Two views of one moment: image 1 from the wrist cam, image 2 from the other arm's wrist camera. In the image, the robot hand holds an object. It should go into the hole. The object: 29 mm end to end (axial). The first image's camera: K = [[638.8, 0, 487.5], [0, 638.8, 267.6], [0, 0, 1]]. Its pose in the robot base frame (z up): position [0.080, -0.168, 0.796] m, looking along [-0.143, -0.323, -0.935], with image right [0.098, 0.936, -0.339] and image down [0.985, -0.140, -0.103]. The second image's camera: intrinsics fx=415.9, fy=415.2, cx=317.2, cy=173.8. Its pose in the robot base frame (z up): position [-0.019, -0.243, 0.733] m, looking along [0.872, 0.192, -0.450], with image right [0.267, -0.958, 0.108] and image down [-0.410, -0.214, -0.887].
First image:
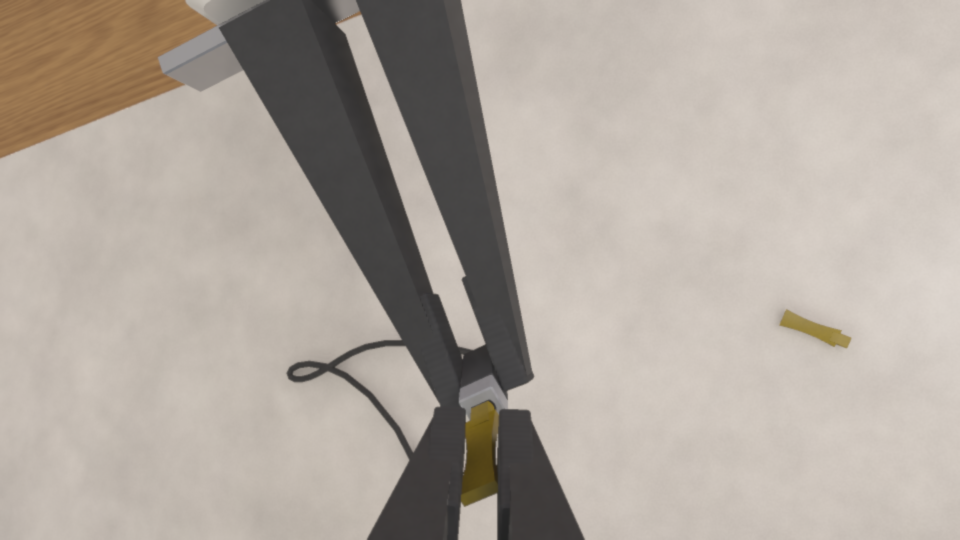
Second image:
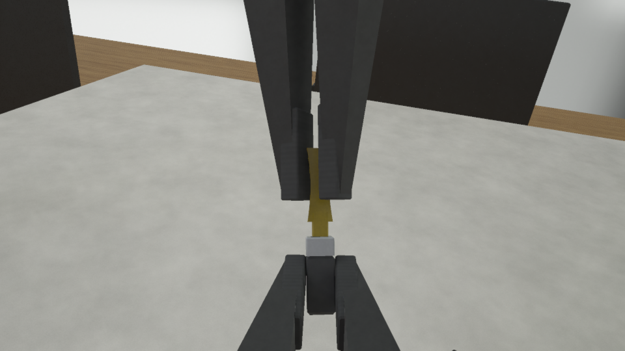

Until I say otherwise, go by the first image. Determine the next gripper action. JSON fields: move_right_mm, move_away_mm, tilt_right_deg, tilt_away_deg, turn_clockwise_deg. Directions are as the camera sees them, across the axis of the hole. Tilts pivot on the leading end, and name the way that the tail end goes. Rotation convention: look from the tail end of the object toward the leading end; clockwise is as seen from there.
{"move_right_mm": 0.2, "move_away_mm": 0.0, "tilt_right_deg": 0, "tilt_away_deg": 0, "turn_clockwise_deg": 0}
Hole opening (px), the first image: [483, 409]
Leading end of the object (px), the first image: [482, 409]
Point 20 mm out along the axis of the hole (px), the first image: [482, 463]
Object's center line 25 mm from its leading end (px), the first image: [480, 480]
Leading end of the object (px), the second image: [320, 236]
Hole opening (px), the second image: [319, 236]
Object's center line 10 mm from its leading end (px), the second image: [319, 205]
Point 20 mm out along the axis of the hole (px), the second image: [318, 175]
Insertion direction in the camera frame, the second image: [0.01, 1.00, -0.09]
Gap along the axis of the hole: 0 mm
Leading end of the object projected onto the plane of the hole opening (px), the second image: [320, 236]
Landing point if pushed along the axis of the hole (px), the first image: [482, 409]
